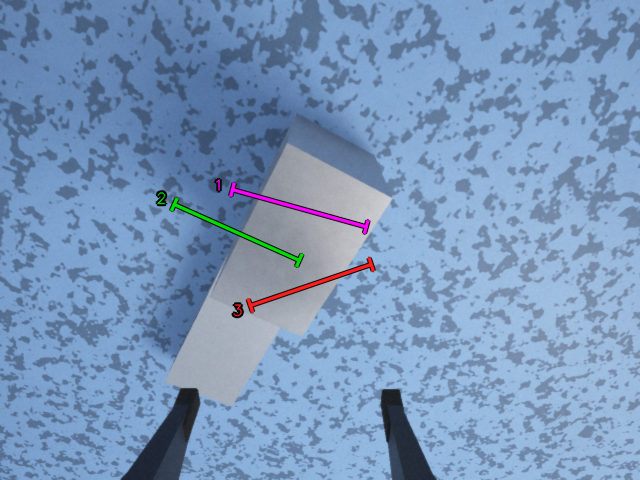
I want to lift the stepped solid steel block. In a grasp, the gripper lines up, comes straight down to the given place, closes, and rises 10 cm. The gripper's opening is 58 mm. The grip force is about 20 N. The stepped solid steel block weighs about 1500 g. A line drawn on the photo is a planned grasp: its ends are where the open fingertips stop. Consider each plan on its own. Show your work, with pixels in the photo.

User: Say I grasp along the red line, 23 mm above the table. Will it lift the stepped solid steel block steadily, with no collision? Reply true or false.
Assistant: Open fingertips: (250, 305) and (371, 264)
Way in: clear.
The fingers overlap it by 29 mm from their tips.
They meet a corner or a slope.
That's too steep for friction to hold.
Answer: false

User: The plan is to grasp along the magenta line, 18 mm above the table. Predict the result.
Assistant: Open fingertips: (232, 189) and (366, 226)
Way in: clear.
The fingers overlap it by 35 mm from their tips.
Width at the pads: 40 mm
Once gripped, the pads press on it about 10° from head-on.
Weight: about 1500 g
Center of mass: (275, 259), 25 mm horizontally from the middle of where it's gripped
That's more twist than the pads can resist.
Answer: It swings in the fingers, since they grip too far from its center of mass.
